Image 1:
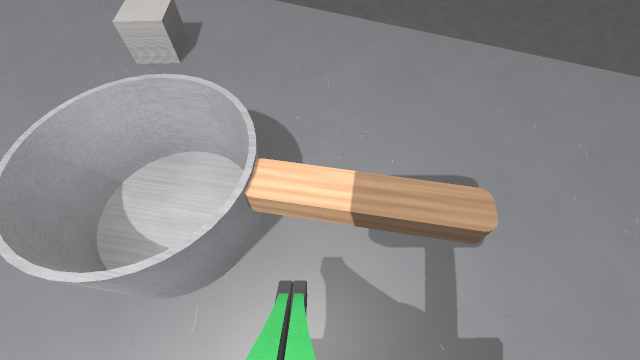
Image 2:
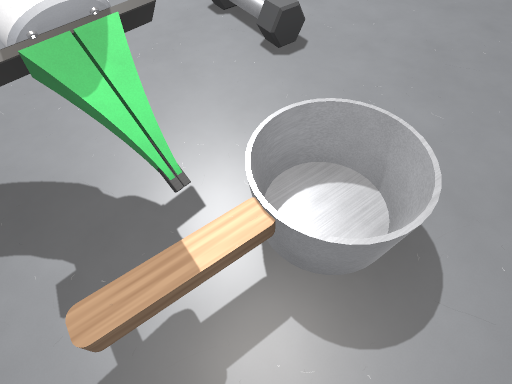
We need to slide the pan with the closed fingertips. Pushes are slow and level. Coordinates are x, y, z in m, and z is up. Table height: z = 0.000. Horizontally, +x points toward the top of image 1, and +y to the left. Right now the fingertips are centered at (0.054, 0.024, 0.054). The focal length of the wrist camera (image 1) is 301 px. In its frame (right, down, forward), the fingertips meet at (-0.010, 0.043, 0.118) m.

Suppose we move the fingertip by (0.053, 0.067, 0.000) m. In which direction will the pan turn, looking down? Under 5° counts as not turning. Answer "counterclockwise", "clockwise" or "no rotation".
no rotation

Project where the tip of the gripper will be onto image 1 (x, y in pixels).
(160, 176)

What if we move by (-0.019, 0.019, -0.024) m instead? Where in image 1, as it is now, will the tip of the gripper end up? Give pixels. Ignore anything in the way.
(249, 349)

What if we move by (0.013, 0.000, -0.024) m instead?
(298, 273)
